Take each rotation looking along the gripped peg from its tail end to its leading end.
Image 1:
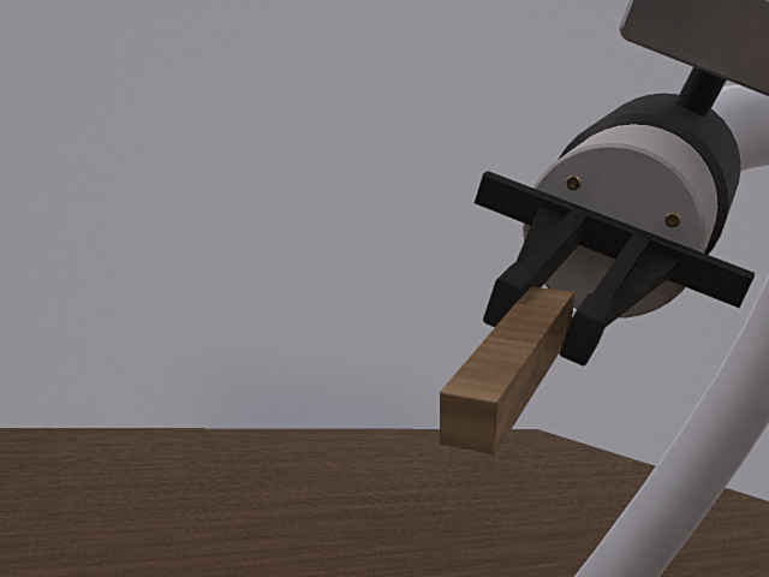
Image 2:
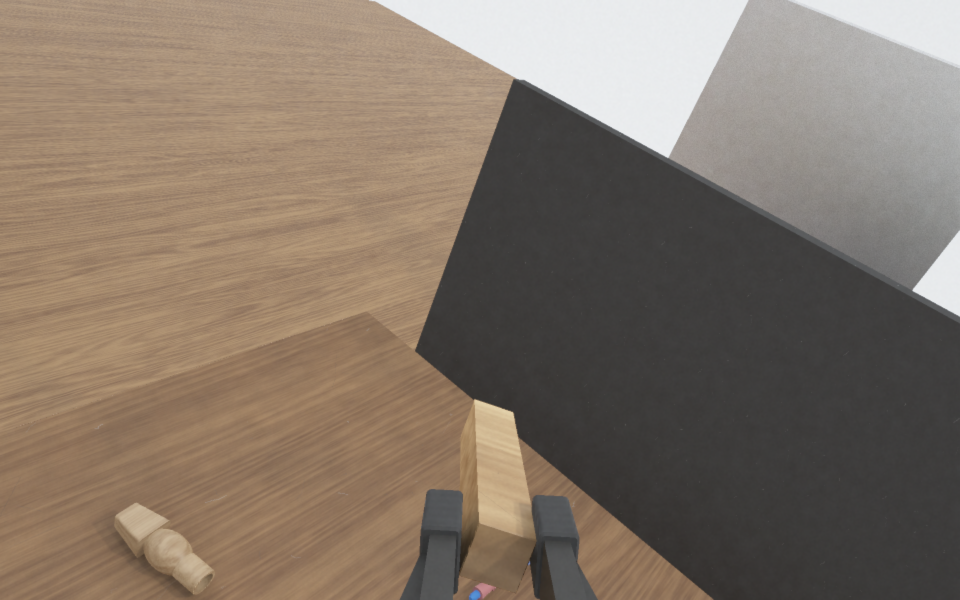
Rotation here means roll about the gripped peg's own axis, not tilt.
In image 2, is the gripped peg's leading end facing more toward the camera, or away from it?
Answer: away
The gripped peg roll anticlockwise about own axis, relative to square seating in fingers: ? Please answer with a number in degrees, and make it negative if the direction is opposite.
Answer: -16.3
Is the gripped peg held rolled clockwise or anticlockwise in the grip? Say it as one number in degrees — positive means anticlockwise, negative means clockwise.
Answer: -16.3
